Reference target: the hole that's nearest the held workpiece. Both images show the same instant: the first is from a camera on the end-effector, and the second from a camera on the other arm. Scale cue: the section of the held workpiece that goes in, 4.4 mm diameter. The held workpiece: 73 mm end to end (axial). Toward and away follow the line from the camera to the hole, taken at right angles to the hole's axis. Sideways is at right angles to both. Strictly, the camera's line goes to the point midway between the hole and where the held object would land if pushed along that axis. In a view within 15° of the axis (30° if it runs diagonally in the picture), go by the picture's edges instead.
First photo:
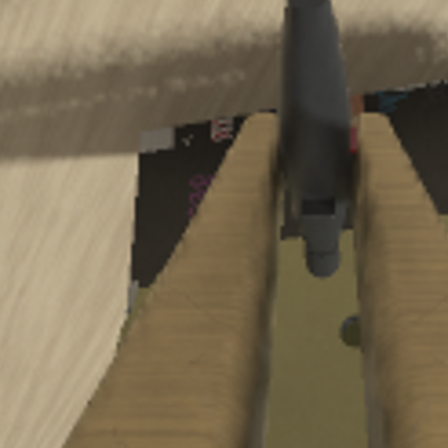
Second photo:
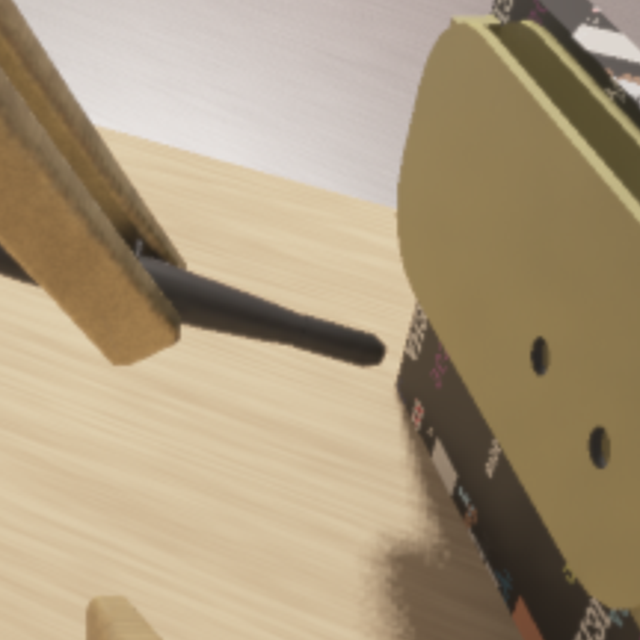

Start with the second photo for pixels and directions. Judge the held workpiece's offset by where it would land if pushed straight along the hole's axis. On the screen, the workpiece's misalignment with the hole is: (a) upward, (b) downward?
(a) upward
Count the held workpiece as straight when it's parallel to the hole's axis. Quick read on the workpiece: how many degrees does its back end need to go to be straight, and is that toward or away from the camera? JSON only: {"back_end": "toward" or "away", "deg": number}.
{"back_end": "toward", "deg": 2}
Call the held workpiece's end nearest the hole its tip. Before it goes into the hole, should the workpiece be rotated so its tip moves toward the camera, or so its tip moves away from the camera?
It should be rotated so its tip moves away from the camera.
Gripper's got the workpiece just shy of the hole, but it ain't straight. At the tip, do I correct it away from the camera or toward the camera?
Away
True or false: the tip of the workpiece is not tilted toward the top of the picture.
True
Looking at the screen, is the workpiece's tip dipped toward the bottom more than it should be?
Yes
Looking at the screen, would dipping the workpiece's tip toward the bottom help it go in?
No
